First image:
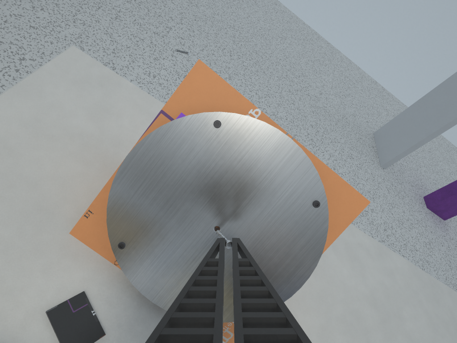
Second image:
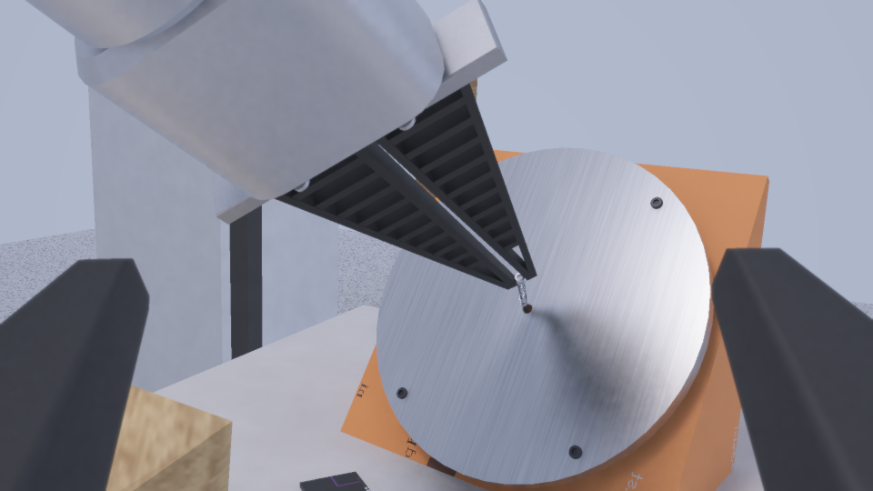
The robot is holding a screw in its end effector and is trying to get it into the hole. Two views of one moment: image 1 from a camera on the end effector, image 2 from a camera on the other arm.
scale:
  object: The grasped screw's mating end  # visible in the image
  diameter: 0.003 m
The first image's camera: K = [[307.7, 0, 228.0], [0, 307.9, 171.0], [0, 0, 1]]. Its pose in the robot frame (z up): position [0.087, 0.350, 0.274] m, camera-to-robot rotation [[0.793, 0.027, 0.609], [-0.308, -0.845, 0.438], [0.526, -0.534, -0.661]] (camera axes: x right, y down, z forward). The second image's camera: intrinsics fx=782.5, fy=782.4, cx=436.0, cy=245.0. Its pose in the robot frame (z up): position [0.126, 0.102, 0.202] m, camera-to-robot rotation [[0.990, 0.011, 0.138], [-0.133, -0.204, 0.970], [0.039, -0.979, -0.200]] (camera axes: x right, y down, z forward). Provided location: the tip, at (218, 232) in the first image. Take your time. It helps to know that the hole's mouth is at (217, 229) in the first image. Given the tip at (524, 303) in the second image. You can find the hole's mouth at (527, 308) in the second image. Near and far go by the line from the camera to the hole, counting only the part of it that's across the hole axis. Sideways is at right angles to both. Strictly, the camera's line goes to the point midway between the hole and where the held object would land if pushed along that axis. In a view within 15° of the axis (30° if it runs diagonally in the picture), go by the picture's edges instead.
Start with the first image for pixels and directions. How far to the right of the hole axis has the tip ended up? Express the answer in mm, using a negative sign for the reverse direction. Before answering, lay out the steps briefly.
Tip at (218, 232), hole at (217, 229)
Gap along the axis ≈ 4.9 mm
Pushed straight in, it lands at (218, 229)
Its miss has a component of 1.2 px to the right
Scale that way ≈ 1.47 px/mm
Offset = 1.2 / 1.47 = 0.8 mm
Answer: 0.8
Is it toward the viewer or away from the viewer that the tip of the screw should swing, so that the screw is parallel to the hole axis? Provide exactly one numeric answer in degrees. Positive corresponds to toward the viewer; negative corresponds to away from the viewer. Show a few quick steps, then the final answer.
Tip at (218, 232)
20 mm back along its center line: (228, 244)
If it were straight, that would be at (216, 245)
The difference has a component of 1.0 px toward the viewer
At about 1.55 px/mm, that's 1.0 / 1.55 = 0.6 mm
Its tail end leans asin(0.6 / 20) = 2° that way, so its tip points away from the viewer
Answer: 2
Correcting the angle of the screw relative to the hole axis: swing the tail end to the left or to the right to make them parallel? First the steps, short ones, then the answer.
Tip at (218, 232)
20 mm back along its center line: (228, 244)
If it were straight, that would be at (216, 245)
The difference has a component of 11.3 px to the right
At about 1.66 px/mm, that's 11.3 / 1.66 = 6.8 mm
Its tail end leans asin(6.8 / 20) = 20° that way, so its tip points to the left
Answer: Left
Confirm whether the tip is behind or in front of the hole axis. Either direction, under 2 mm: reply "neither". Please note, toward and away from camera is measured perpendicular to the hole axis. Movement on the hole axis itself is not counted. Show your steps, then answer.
The first image: tip at (218, 232), hole at (217, 229)
The second image: tip at (524, 303), hole at (527, 308)
Let g be the gap along the axis, d the offset away from the first image's camera, and s the offset to the right in the first image
s ≈ 0.8 mm
In the first image it looks 1.8 mm out along the axis: 0.38 g + 0.93 d = 1.8
In the second image it looks 2.3 mm out along the axis: 0.53 g - 0.73 d - 0.44 s = 2.3
Solving: g = 4.9 mm, d = -0.1 mm
Answer: neither
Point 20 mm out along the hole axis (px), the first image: (215, 241)
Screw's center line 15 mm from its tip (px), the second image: (521, 285)
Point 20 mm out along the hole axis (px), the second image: (507, 290)
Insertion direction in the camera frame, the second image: [0.49, 0.42, 0.77]
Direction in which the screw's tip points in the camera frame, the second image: [0.17, 0.54, 0.82]
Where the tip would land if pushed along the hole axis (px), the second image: (528, 307)
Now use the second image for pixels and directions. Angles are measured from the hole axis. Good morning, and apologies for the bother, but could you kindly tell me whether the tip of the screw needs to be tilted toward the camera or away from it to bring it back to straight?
Toward
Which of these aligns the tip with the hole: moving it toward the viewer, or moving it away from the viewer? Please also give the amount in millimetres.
0.3 mm away
